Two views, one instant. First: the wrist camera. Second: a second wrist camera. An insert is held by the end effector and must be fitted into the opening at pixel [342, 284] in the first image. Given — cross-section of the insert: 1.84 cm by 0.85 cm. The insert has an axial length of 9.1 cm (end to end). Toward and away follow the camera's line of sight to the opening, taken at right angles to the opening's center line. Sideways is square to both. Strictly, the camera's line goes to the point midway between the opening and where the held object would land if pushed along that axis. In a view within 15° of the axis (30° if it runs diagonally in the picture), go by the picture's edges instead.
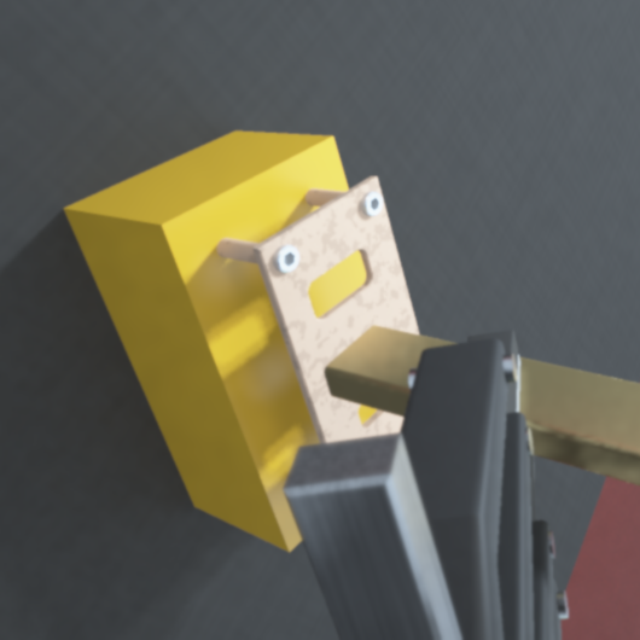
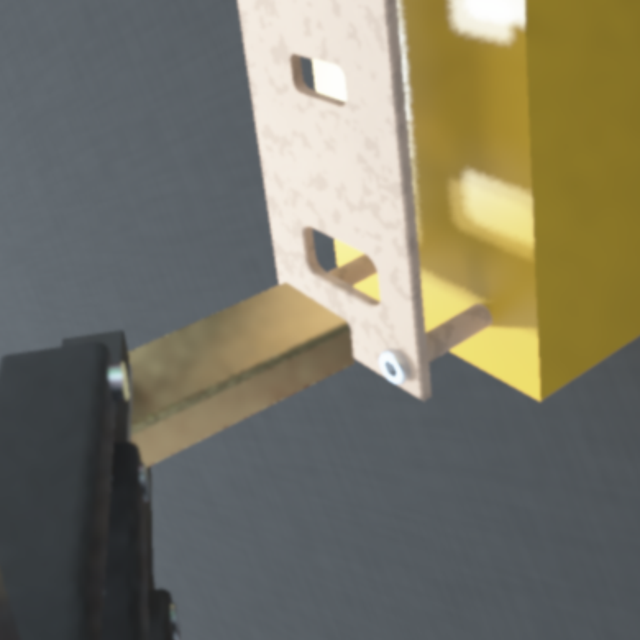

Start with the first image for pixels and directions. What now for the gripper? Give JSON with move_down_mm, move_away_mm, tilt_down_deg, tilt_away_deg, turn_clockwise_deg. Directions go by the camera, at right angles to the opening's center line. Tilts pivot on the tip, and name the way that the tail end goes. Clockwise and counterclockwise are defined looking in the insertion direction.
{"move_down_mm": -16.9, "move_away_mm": 9.9, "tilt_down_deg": 0, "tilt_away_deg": -3, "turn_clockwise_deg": 0}
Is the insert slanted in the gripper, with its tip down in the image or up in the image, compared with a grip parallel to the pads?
Up
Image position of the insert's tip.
[354, 359]
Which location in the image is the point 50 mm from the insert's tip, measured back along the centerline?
[542, 407]
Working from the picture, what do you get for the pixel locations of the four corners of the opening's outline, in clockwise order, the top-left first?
[306, 286], [364, 246], [374, 281], [318, 324]
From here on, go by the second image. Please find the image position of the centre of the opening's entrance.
[339, 266]
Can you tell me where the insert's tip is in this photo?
[317, 322]
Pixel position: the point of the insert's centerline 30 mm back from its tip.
[163, 394]
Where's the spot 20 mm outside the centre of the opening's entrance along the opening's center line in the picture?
[256, 308]
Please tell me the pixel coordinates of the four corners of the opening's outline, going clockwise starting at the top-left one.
[301, 223], [375, 260], [380, 311], [307, 271]
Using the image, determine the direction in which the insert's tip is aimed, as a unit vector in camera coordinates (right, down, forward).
[0.86, -0.30, 0.41]
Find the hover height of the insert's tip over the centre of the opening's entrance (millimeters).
20.4 mm
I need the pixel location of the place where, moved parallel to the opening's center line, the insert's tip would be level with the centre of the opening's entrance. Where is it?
[406, 273]
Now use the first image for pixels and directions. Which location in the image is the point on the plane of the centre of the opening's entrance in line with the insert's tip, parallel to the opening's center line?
[295, 344]
